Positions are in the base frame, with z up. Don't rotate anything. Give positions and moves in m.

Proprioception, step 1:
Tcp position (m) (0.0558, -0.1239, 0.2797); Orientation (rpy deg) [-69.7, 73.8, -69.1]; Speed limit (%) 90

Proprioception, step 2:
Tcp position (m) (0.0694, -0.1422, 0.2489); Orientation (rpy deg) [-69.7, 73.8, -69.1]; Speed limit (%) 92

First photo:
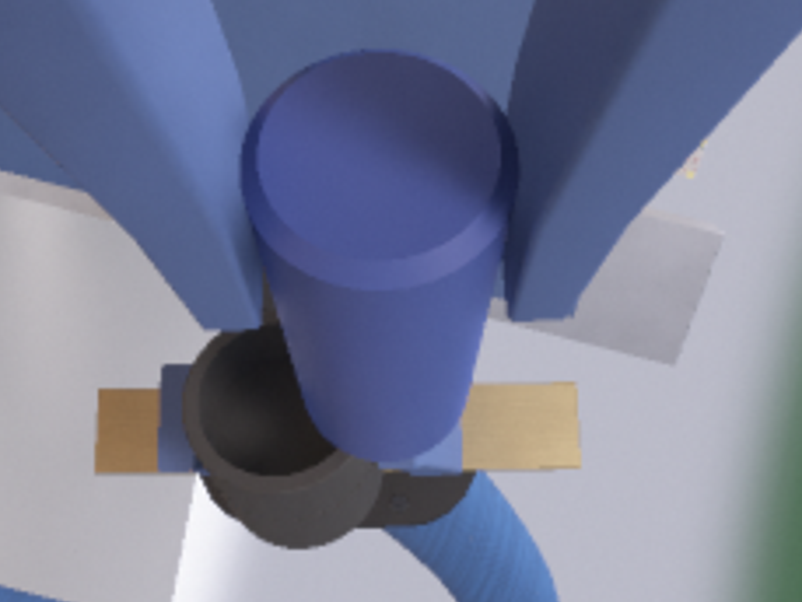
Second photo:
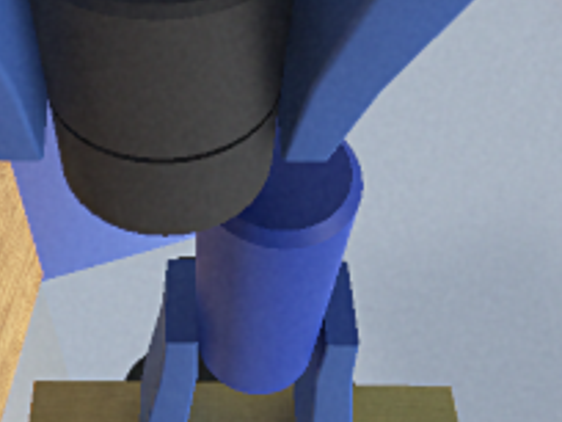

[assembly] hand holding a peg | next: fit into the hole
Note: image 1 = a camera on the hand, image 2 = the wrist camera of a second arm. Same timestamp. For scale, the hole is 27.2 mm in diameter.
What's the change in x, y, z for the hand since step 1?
(0.0136, -0.0183, -0.0308)
